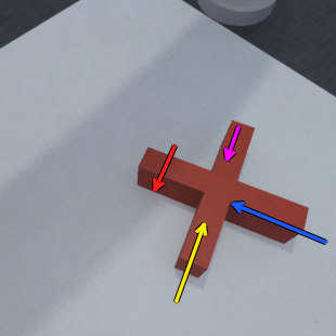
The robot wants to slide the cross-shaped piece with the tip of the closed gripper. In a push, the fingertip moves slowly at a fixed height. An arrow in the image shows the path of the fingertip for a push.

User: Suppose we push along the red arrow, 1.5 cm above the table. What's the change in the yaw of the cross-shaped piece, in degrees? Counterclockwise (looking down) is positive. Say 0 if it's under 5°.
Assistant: 25
